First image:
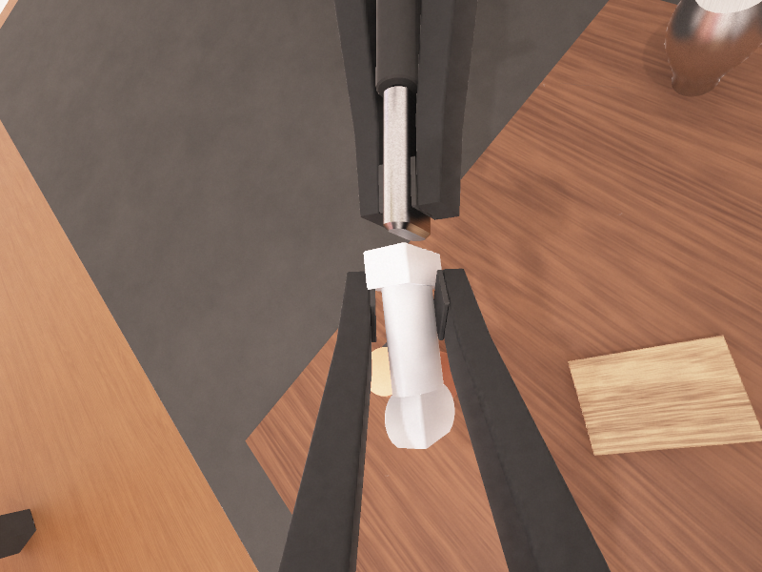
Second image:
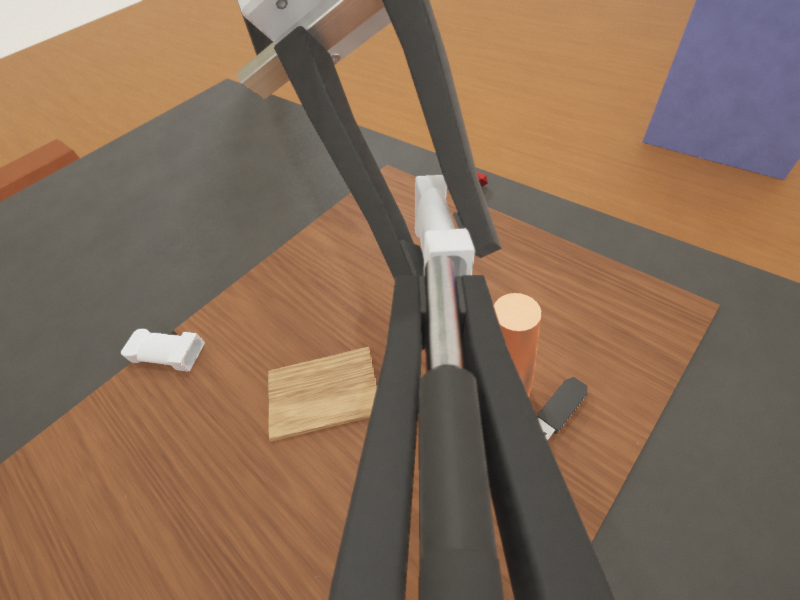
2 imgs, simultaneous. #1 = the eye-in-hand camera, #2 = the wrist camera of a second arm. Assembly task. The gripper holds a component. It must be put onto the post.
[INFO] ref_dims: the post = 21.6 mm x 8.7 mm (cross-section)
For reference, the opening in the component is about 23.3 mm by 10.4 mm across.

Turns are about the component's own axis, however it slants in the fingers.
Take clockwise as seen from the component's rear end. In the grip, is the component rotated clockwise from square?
No
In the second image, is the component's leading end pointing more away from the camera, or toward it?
Toward
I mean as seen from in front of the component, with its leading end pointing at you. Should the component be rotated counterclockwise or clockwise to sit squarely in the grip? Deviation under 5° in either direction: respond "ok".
Counterclockwise
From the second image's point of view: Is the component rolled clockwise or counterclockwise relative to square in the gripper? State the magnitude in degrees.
Clockwise, 31°
